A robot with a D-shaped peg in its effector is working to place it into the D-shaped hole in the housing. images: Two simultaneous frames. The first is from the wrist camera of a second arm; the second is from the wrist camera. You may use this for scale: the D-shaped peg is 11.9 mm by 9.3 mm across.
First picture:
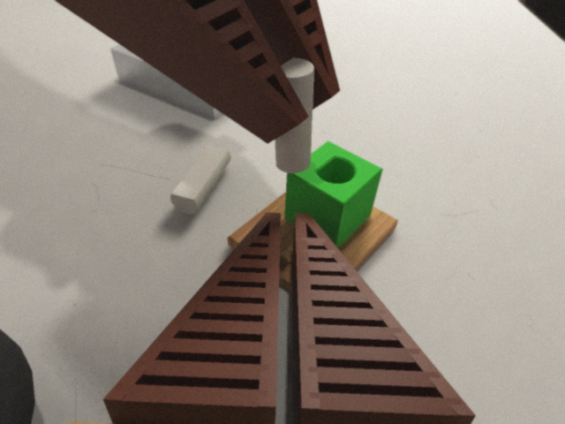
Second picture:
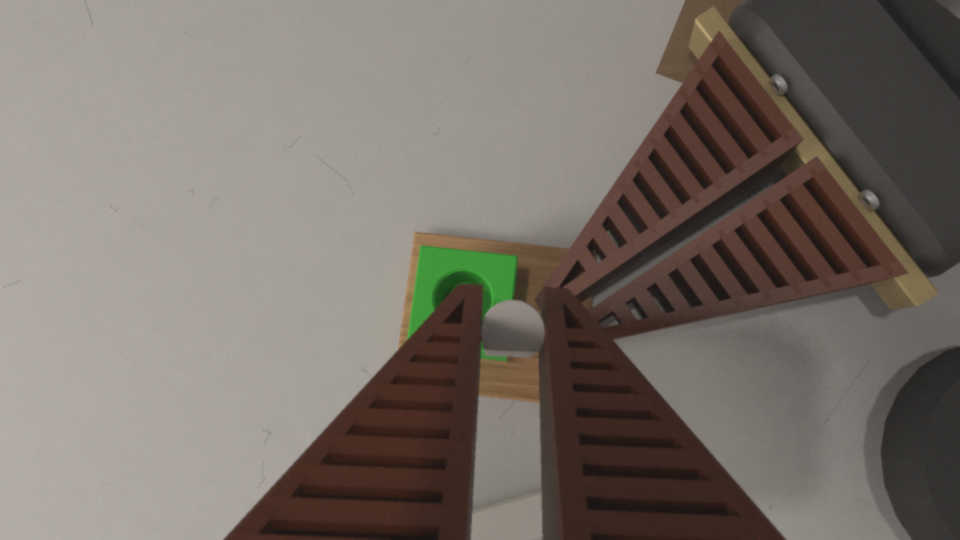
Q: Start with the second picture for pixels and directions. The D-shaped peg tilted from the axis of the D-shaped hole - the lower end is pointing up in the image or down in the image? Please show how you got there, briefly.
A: Lower end at [508, 341]
30 mm back along its center line: [512, 333]
If it were straight, that would be at [509, 324]
The difference has a component of 8.5 px down in the image
At about 5.35 px/mm, that's 8.5 / 5.35 = 1.6 mm
Its upper end leans asin(1.6 / 30) = 3° that way, so its lower end points up in the image
Answer: up
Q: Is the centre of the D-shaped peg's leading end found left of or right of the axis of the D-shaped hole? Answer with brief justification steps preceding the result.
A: Lower end at [508, 341], D-shaped hole at [462, 298]
Gap along the axis ≈ 5.1 mm
Pushed straight in, it lands at [508, 343]
Its miss has a component of 45.5 px right
Scale that way ≈ 4.25 px/mm
Offset = 45.5 / 4.25 = 10.7 mm
Answer: right
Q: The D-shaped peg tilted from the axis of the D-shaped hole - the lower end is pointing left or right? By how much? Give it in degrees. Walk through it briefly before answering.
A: Lower end at [508, 341]
30 mm back along its center line: [512, 333]
If it were straight, that would be at [509, 324]
The difference has a component of 3.0 px right
At about 5.38 px/mm, that's 3.0 / 5.38 = 0.6 mm
Its upper end leans asin(0.6 / 30) = 1° that way, so its lower end points left
Answer: left, 1°
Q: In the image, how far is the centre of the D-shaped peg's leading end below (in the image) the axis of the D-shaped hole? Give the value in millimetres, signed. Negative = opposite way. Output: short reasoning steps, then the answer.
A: Lower end at [508, 341], D-shaped hole at [462, 298]
Gap along the axis ≈ 5.1 mm
Pushed straight in, it lands at [508, 343]
Its miss has a component of 45.6 px down in the image
Scale that way ≈ 4.22 px/mm
Offset = 45.6 / 4.22 = 10.8 mm
Answer: 10.8
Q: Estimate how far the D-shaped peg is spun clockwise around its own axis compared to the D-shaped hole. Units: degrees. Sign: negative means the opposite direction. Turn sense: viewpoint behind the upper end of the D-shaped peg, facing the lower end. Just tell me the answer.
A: -4
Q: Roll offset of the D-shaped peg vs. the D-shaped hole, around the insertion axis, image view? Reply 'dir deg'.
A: ccw 4
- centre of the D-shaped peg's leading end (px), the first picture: [292, 162]
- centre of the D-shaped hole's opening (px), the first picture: [335, 169]
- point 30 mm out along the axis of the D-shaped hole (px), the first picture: [348, 91]
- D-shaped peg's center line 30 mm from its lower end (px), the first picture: [292, 78]
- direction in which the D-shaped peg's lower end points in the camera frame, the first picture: [0.04, 0.70, 0.71]
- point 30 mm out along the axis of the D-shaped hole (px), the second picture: [454, 273]
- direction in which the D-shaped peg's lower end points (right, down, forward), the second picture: [0.00, 0.13, 0.99]
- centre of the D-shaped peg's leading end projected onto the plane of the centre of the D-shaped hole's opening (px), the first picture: [292, 173]
